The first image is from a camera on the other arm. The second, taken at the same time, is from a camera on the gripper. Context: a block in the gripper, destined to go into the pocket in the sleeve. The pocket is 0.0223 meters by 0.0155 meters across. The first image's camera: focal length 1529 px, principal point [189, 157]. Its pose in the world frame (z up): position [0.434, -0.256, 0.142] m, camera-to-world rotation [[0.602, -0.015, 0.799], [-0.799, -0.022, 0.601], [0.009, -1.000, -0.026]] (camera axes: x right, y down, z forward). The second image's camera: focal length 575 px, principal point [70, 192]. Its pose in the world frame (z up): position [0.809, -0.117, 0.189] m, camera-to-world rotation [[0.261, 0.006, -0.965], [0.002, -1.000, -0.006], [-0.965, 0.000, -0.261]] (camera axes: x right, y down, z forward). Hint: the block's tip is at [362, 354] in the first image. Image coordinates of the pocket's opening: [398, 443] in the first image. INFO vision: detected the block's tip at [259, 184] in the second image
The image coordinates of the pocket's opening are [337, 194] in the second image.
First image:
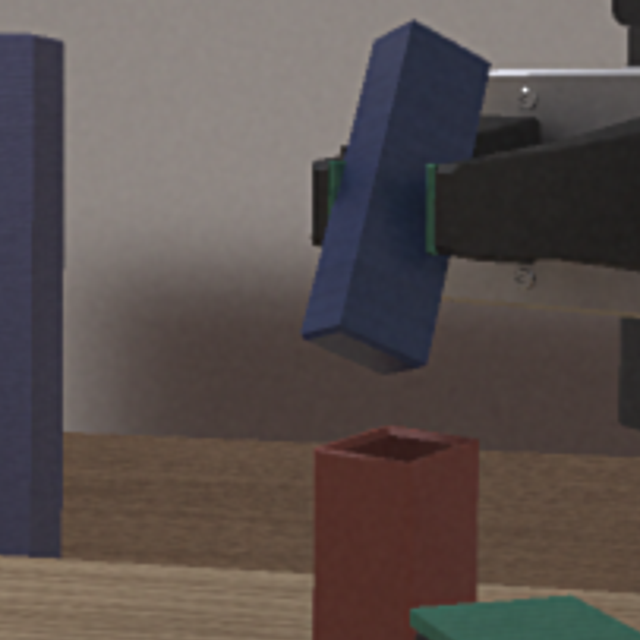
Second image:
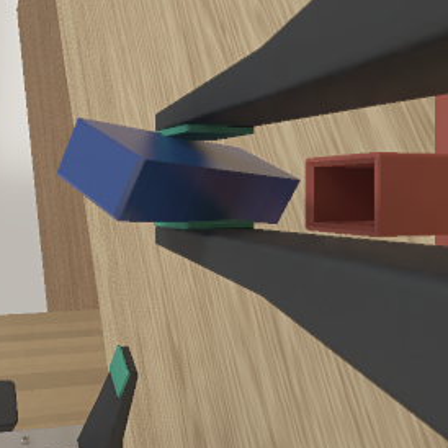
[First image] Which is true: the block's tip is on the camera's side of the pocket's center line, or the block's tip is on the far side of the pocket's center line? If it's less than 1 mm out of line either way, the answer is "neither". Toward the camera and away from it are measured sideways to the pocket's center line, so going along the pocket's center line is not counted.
camera's side
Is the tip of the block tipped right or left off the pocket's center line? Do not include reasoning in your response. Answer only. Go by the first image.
left
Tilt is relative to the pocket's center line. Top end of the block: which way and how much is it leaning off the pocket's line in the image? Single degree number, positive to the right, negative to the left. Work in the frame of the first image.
12°
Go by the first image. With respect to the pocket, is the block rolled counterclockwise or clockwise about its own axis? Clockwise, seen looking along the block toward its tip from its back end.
clockwise
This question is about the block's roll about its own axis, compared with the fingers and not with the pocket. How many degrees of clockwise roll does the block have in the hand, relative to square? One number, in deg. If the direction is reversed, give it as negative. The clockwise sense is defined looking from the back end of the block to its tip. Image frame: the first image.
28
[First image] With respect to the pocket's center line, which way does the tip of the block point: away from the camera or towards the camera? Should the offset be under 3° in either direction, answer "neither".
towards
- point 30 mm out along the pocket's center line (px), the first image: [400, 281]
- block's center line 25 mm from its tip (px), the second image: [208, 179]
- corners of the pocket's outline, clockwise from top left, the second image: [309, 166], [370, 162], [370, 226], [309, 222]
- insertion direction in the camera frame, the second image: [0.97, 0.00, 0.26]
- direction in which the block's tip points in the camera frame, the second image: [0.72, 0.04, 0.69]
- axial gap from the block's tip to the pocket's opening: 17.3 mm
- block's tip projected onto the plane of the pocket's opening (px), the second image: [314, 185]
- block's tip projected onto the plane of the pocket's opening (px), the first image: [360, 449]
